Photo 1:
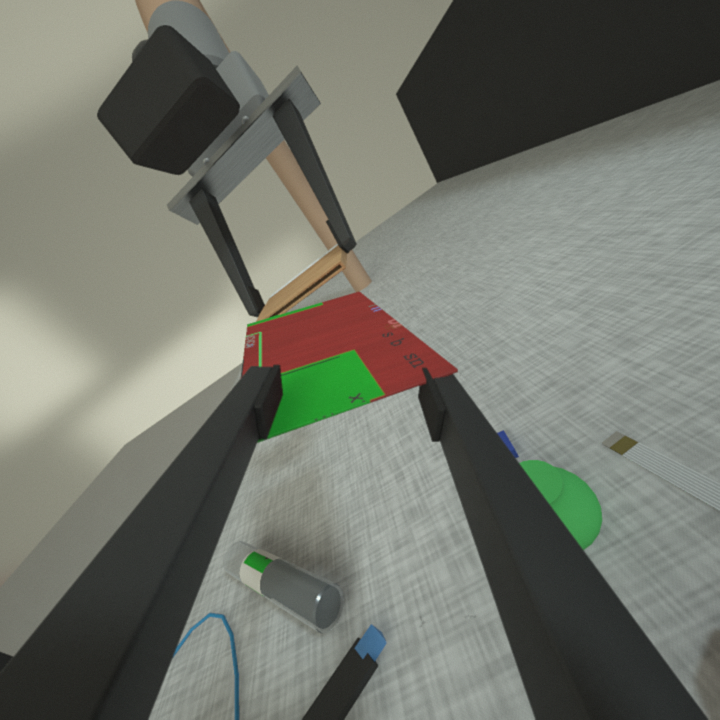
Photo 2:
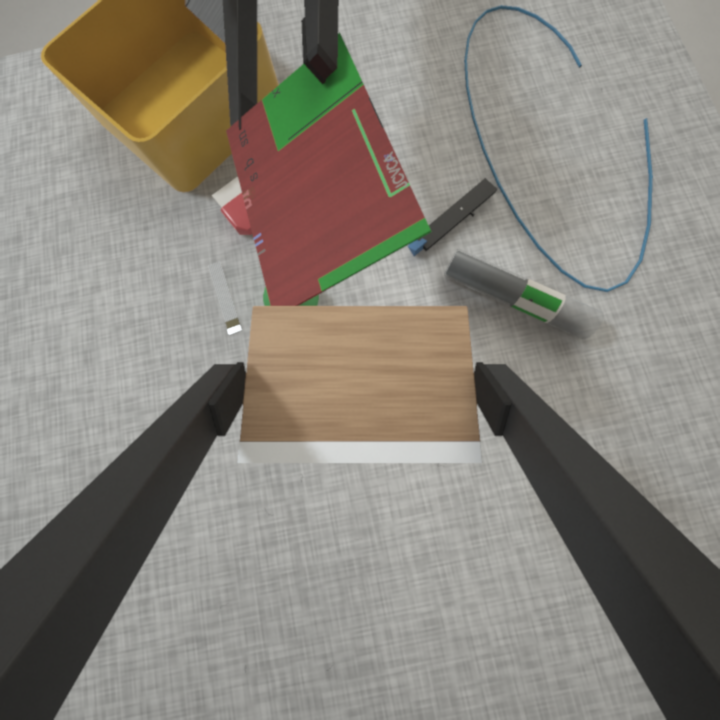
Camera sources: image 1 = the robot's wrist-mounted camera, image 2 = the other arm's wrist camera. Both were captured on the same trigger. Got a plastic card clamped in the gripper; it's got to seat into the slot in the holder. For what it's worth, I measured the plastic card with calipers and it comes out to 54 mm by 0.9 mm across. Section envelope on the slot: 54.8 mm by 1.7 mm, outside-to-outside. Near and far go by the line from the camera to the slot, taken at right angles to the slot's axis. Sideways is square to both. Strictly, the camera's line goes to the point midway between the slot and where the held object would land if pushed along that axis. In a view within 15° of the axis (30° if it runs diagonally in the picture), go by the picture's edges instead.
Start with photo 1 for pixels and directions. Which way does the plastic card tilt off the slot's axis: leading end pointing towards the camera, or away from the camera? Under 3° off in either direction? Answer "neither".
away
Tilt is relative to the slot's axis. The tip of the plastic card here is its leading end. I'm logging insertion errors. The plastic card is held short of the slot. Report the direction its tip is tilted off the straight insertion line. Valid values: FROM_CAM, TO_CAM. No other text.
FROM_CAM
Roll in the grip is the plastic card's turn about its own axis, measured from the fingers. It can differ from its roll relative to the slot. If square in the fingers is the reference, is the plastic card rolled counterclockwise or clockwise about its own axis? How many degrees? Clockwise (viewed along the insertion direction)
counterclockwise, 14.1°
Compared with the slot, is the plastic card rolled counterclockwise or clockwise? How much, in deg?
clockwise, 24.9°
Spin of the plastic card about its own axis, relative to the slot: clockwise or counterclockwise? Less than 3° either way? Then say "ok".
clockwise
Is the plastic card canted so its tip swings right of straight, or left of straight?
Left
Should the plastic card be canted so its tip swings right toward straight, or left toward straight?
Right
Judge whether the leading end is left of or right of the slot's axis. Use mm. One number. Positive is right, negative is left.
5.0
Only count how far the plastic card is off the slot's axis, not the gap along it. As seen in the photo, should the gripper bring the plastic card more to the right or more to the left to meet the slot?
It should bring it more to the left.
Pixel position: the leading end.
(305, 307)
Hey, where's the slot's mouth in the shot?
(297, 298)
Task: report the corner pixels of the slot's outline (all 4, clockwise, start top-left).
(257, 325), (338, 265), (340, 268), (260, 328)
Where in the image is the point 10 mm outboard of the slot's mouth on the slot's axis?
(293, 307)
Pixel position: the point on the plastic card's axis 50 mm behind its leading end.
(324, 348)
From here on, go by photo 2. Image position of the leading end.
(345, 279)
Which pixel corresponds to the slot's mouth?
(359, 308)
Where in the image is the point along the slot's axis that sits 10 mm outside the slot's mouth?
(359, 276)
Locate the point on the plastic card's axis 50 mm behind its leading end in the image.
(303, 156)
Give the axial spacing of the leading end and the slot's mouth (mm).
10.9 mm
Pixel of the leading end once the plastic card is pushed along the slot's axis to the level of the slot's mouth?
(345, 313)
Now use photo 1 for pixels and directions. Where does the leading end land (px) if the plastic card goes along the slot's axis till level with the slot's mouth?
(308, 298)
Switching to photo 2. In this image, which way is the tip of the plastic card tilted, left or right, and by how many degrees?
Right, 17.4 degrees
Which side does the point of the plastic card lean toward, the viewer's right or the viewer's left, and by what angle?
The viewer's right, 17.4°
